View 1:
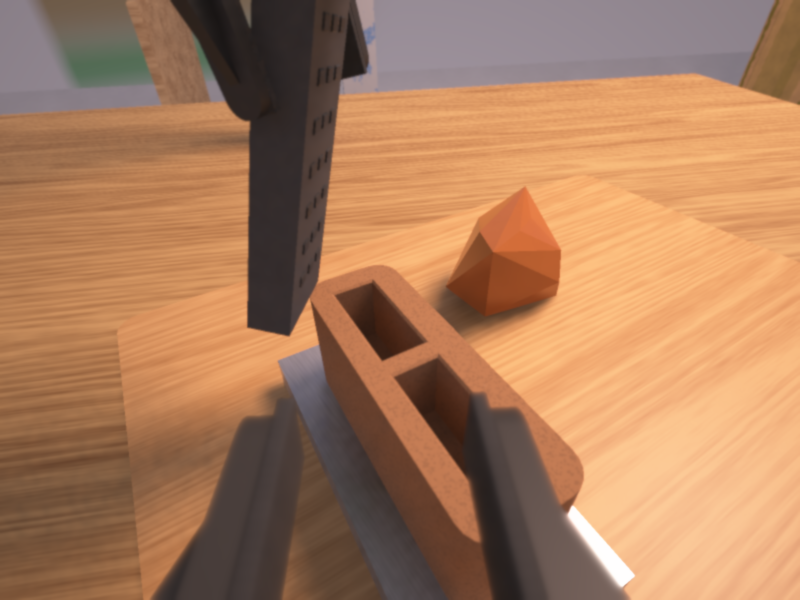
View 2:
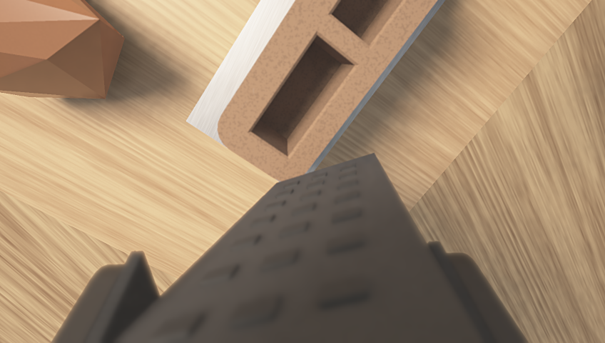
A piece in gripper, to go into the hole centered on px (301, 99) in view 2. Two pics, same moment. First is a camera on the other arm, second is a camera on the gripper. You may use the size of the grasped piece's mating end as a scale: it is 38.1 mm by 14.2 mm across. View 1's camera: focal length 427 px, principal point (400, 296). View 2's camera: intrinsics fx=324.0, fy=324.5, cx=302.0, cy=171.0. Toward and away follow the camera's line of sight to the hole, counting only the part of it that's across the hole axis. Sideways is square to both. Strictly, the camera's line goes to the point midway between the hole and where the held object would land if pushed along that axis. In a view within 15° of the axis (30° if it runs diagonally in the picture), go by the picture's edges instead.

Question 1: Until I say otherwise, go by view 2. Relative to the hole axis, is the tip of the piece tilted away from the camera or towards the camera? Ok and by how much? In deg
12 degrees away
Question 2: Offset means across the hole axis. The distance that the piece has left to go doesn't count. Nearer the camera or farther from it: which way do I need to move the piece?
Nearer the camera.
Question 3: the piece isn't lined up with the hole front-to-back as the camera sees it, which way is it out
back, away from the camera
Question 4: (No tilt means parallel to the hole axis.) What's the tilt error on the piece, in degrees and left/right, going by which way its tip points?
7° right
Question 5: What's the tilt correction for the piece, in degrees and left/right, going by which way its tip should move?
7° left
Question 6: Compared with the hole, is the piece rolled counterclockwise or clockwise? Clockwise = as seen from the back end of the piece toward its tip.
clockwise
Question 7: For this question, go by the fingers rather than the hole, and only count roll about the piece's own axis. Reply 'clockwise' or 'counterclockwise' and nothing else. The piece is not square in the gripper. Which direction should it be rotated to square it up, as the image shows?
clockwise
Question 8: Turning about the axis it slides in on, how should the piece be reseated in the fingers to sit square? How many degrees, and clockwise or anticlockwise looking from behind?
18 degrees clockwise
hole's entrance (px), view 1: (376, 315)
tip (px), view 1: (286, 302)
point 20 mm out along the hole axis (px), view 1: (372, 270)
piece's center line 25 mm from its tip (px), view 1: (290, 240)
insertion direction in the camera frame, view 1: [0.02, 0.78, 0.62]
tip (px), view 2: (329, 185)
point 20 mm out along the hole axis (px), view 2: (305, 107)
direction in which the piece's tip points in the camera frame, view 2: [0.14, -0.18, 0.97]
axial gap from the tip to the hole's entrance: 4.1 mm
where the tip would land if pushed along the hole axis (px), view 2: (328, 181)
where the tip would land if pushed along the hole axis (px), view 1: (288, 310)
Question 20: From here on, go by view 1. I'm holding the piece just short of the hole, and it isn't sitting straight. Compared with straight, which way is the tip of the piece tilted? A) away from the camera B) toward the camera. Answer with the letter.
B
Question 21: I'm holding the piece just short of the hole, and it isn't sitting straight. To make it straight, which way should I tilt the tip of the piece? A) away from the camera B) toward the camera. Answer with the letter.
A
